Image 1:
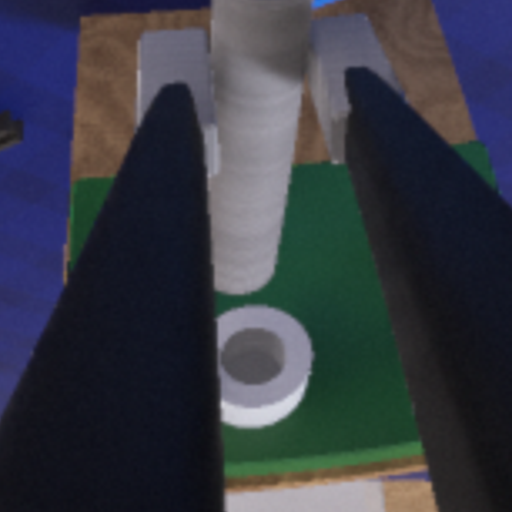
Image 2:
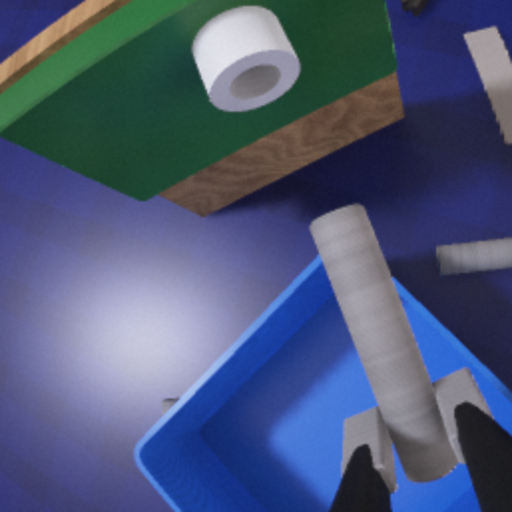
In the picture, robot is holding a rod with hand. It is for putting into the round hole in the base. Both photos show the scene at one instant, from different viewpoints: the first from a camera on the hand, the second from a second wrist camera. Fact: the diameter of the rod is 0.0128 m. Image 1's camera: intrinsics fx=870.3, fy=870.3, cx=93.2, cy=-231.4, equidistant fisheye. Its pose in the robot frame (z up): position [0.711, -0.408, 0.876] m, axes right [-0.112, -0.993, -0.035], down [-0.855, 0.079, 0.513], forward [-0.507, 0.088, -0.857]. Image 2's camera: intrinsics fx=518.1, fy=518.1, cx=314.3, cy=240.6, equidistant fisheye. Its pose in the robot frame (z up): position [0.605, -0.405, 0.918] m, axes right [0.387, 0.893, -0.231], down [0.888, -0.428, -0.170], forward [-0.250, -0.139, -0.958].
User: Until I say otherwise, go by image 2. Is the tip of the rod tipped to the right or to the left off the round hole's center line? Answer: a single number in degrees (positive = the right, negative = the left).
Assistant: 3
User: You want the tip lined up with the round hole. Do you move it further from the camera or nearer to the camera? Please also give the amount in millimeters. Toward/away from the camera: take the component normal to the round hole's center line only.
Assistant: Nearer, 2.7 mm
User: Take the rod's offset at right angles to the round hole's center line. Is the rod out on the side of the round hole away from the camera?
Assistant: Yes
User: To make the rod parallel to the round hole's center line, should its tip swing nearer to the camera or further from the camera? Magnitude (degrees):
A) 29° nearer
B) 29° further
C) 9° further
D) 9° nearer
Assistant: C
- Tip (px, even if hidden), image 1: (236, 266)
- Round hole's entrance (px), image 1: (253, 355)
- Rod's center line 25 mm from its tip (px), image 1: (247, 172)
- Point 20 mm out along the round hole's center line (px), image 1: (257, 319)
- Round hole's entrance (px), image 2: (255, 82)
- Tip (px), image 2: (335, 214)
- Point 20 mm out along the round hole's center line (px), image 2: (285, 149)
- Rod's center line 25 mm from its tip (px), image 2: (376, 320)
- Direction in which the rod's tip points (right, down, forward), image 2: [-0.36, -0.93, 0.10]
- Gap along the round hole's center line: 37.8 mm
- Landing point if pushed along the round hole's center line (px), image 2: (273, 80)
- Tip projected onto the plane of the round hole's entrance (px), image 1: (233, 343)
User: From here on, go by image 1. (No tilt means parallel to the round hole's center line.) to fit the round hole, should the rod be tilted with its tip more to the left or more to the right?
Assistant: right
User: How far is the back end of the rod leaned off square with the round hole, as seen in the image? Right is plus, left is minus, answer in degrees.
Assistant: 3°
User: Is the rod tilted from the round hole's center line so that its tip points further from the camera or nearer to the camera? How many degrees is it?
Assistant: Nearer, 9°
